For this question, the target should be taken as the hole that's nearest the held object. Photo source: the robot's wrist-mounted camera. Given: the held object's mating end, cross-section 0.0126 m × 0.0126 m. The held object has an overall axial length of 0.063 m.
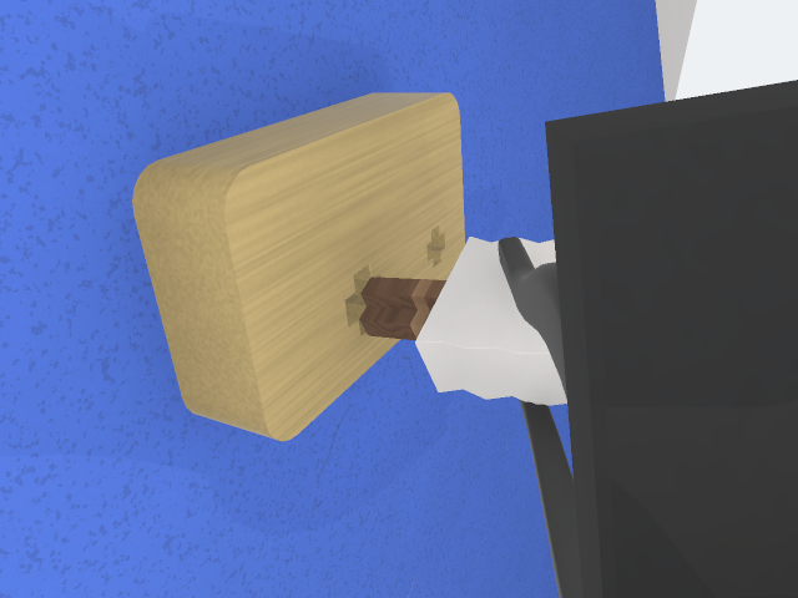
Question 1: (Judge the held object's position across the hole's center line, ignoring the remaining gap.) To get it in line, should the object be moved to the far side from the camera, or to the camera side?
To the camera side, 2.2 mm.
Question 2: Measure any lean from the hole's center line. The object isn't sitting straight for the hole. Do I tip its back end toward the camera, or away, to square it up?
Away
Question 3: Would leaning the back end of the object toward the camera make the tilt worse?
Yes
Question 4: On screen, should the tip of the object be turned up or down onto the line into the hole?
up
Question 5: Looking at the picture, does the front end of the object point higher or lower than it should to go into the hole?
lower
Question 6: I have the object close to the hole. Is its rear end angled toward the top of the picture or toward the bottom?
Top
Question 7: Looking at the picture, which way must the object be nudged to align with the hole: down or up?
Up
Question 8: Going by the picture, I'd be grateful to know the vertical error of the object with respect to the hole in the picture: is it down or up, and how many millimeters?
Down, 0.9 mm
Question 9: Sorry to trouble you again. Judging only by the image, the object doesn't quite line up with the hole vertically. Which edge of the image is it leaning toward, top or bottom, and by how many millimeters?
Bottom, 0.9 mm
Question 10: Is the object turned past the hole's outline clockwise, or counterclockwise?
counterclockwise
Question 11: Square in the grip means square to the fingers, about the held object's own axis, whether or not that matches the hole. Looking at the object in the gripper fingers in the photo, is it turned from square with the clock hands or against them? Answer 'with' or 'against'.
against
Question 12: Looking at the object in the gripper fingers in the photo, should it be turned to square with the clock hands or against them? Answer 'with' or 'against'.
with
